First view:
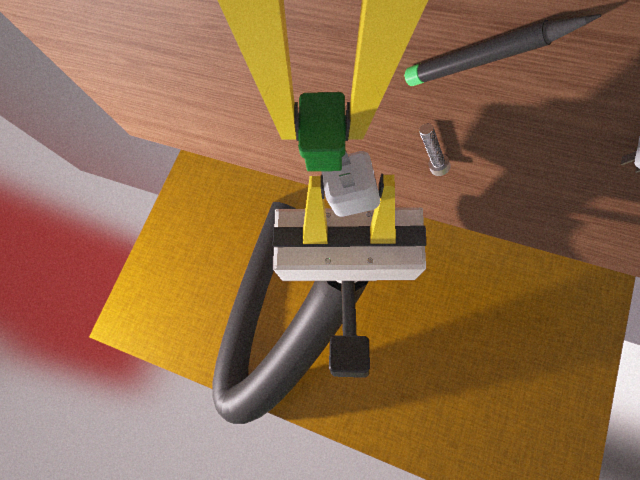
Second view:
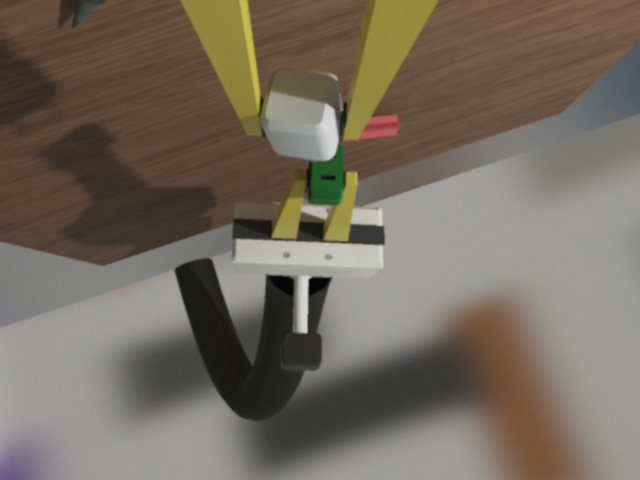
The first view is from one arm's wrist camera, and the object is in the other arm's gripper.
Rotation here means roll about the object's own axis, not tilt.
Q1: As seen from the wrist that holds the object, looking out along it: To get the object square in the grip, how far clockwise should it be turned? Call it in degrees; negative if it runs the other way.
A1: -10
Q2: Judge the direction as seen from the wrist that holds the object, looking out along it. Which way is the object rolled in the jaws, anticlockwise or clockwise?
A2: clockwise
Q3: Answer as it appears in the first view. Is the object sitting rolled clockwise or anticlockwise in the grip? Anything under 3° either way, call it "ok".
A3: anticlockwise
